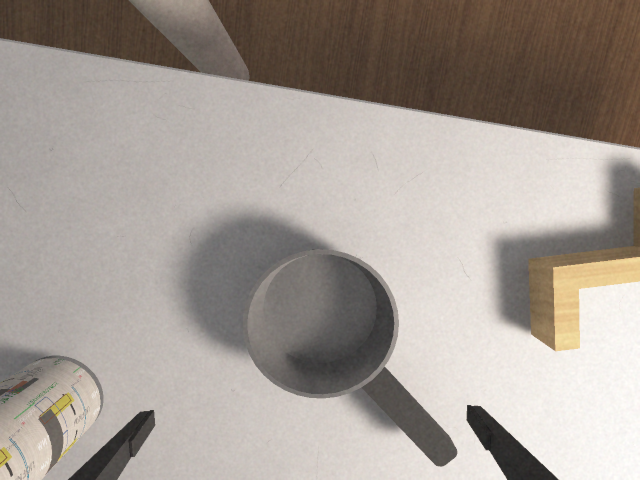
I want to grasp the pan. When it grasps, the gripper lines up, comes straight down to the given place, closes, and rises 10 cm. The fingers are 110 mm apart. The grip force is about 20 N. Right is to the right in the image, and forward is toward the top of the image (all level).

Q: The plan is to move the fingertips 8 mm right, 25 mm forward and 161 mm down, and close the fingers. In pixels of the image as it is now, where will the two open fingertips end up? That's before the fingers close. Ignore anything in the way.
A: (251, 257) and (394, 256)

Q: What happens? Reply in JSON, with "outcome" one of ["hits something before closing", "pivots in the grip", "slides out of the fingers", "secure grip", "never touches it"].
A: {"outcome": "slides out of the fingers"}

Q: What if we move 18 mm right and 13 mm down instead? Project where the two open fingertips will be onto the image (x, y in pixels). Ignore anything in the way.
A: (216, 396) and (499, 391)

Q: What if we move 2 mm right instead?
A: (160, 417) and (471, 412)

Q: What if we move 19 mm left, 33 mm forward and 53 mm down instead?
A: (157, 286) and (387, 283)

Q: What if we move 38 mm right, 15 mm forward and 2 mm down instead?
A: (262, 375) and (571, 370)

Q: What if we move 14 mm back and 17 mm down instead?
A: (174, 423) and (447, 418)

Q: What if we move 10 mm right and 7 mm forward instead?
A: (182, 397) and (495, 392)

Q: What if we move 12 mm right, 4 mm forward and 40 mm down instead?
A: (216, 355) and (456, 351)

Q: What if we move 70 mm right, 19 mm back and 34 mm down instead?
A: (345, 407) and (585, 403)
